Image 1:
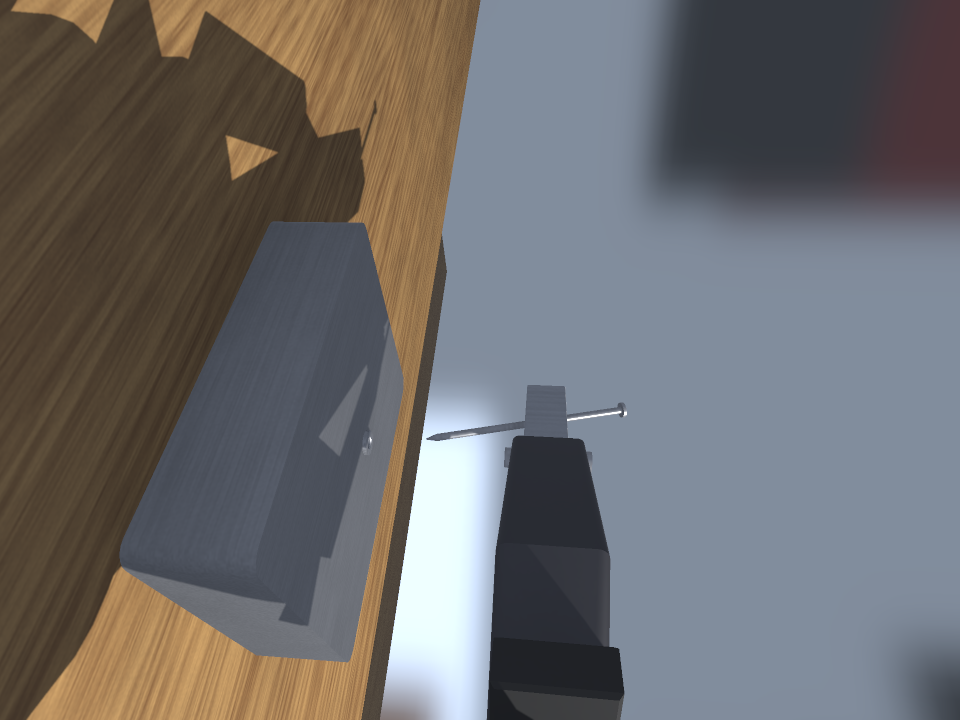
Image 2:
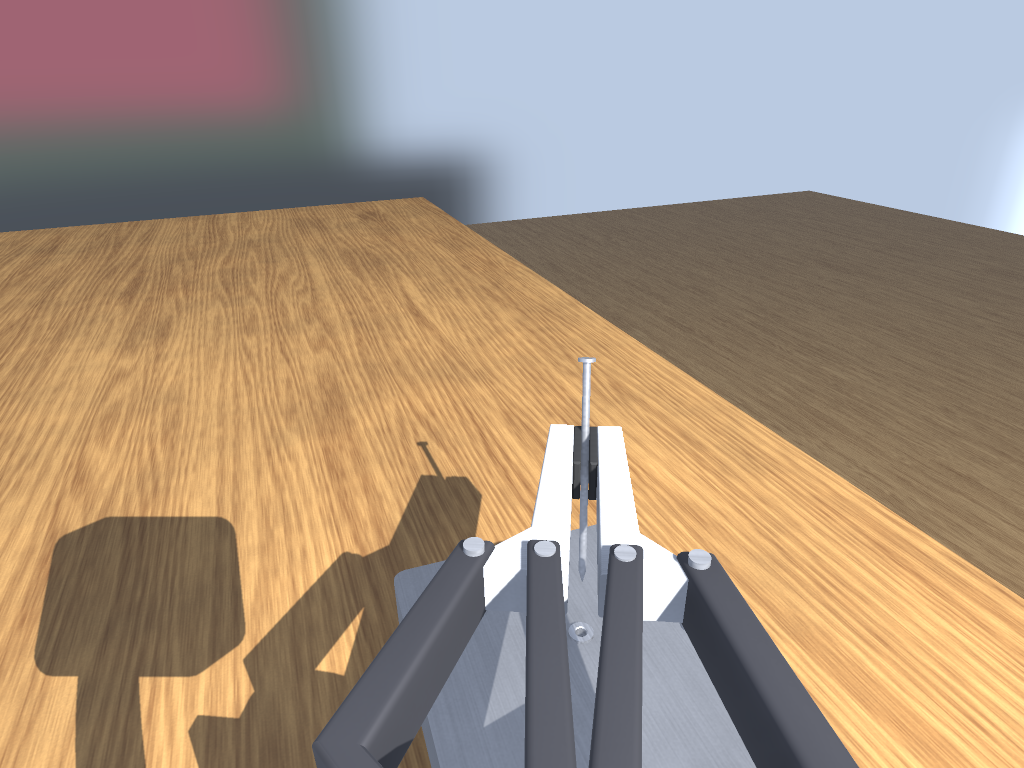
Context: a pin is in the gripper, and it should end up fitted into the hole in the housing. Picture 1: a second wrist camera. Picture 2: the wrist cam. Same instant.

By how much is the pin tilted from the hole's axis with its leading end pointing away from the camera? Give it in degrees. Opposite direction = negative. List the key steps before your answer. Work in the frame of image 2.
If it were straight, the pin would be seen about 47° from end-on
It's seen about 66° from end-on
Its rear end leans 66 - 47 = 19° away from the camera, so its leading end points toward the camera
Answer: -19
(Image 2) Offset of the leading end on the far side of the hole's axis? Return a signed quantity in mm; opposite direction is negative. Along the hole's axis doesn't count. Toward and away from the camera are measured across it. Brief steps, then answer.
Image 2: leading end at (582, 581), hole at (581, 631)
Image 1: leading end at (425, 439), hole at (369, 442)
Let g be the gap along the axis, d the offset away from image 2's camera, and s the offset to the right in image 2
s ≈ -0.2 mm
In image 2 it looks 13.7 mm out along the axis: 0.69 g + 0.73 d = 13.7
In image 1 it looks 16.8 mm out along the axis: 0.97 g + 0.21 d + 0.15 s = 16.8
Solving: g = 16.7 mm, d = 3.0 mm
Answer: 3.0
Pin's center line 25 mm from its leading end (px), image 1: (505, 427)
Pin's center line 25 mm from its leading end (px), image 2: (583, 498)
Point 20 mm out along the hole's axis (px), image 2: (583, 580)
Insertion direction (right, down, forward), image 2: [0.02, 0.90, 0.44]
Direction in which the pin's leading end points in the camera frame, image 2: [-0.01, 0.99, 0.13]
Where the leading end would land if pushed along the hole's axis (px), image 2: (580, 623)
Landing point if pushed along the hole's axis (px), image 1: (372, 436)
